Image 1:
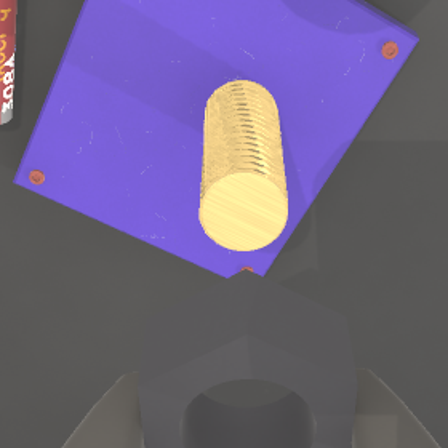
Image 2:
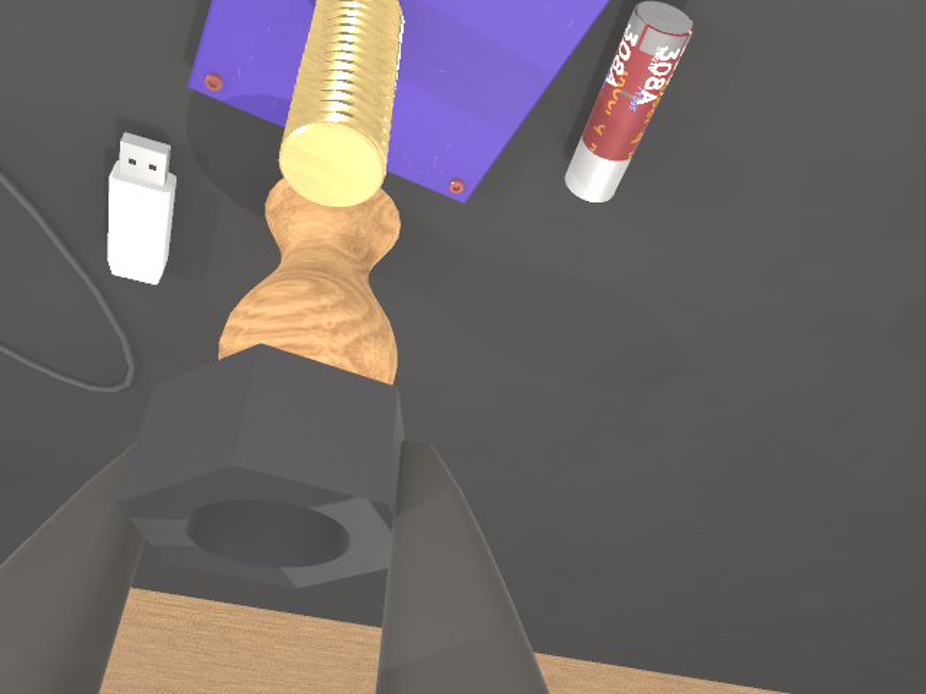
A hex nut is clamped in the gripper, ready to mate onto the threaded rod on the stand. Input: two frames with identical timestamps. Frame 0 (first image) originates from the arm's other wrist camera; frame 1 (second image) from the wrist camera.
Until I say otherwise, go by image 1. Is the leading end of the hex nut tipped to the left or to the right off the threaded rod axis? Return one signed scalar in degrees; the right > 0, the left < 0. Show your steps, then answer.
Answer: Leading end at (246, 361)
10 mm back along its center line: (247, 400)
If it were straight, that would be at (247, 400)
The difference has a component of 0.0 px to the left
At about 6.29 px/mm, that's 0.0 / 6.29 = 0.0 mm
Its rear end leans asin(0.0 / 10) = 0° that way
So: 0

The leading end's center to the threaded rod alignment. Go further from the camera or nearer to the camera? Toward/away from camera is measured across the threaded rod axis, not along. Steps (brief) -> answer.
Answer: Image 1: leading end at (246, 361), threaded rod at (243, 214)
Image 2: leading end at (289, 422), threaded rod at (331, 169)
Let g be the gap along the axis, d the offset away from image 1's camera, and s the offset to the right in image 1
s ≈ -0.1 mm
In image 1 it looks 24.2 mm out along the axis: 0.48 g + 0.88 d = 24.2
In image 2 it looks 35.4 mm out along the axis: 0.65 g - 0.73 d + 0.22 s = 35.4
Solving: g = 52.9 mm, d = -1.4 mm
So: further

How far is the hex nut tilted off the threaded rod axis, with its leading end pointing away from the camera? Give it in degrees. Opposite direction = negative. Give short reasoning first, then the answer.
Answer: If it were straight, the hex nut would be seen about 39° from end-on
It's seen about 39° from end-on
Its rear end leans 39 - 39 = 0°
So: 0

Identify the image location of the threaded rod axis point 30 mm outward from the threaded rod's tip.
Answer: (245, 292)

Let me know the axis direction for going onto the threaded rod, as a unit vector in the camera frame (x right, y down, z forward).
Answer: [-0.01, -0.65, 0.76]

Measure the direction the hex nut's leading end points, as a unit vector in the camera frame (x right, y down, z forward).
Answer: [-0.01, -0.65, 0.76]

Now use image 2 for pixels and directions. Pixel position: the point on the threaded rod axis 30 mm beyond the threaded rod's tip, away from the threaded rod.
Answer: (309, 292)

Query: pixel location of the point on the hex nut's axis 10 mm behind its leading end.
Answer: (277, 486)

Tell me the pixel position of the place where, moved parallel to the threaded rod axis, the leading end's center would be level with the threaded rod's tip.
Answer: (333, 176)

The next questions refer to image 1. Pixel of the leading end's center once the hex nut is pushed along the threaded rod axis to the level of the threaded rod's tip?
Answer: (243, 207)
